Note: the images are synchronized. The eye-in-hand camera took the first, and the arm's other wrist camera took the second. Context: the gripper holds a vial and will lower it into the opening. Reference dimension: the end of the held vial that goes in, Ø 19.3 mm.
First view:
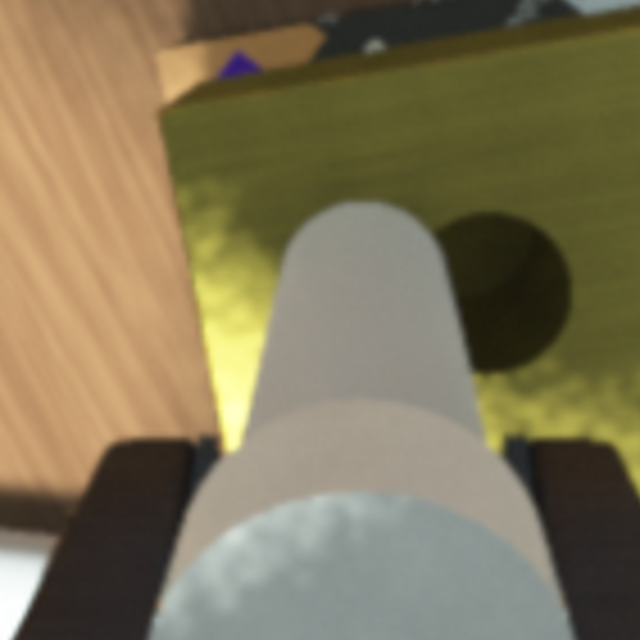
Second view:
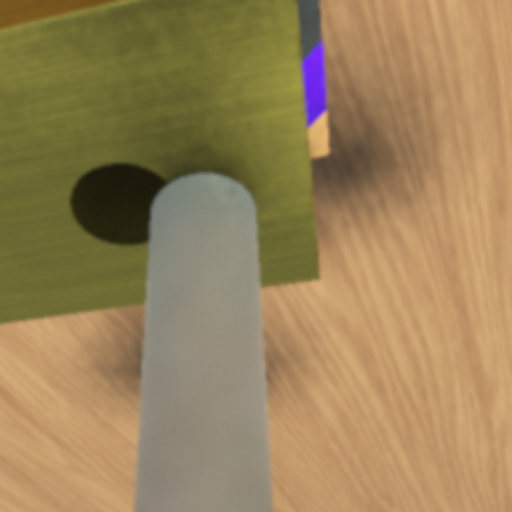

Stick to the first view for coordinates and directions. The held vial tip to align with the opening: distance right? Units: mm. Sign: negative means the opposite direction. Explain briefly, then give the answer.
Leading end at (363,280), opening at (488,294)
Gap along the axis ≈ 0.3 mm
Pushed straight in, it lands at (363,280)
Its miss has a component of 125.0 px left
Scale that way ≈ 8.52 px/mm
Offset = 125.0 / 8.52 = 14.7 mm
=> 14.7
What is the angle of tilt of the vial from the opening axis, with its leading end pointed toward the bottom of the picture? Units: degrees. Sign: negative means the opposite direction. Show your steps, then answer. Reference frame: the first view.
Leading end at (363,280)
50 mm back along its center line: (362,423)
If it were straight, that would be at (363,411)
The difference has a component of 11.8 px toward the bottom of the picture
At about 11.5 px/mm, that's 11.8 / 11.5 = 1.0 mm
Its tail end leans asin(1.0 / 50) = 1° that way, so its leading end points toward the top of the picture
=> -1
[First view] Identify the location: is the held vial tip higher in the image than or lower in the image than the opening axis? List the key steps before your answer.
Leading end at (363,280), opening at (488,294)
Gap along the axis ≈ 0.3 mm
Pushed straight in, it lands at (363,280)
Its miss has a component of 14.5 px toward the top of the picture
Scale that way ≈ 8.25 px/mm
Offset = 14.5 / 8.25 = 1.8 mm
=> higher
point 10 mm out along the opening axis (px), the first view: (496,315)
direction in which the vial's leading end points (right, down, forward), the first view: [0.00, -0.24, 0.97]
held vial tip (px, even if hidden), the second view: (203,212)
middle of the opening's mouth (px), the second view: (123,206)
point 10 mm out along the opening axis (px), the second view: (120,246)
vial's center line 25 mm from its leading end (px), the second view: (203,315)
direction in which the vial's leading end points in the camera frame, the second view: [0.04, -0.83, 0.55]
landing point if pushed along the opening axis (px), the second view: (203,211)
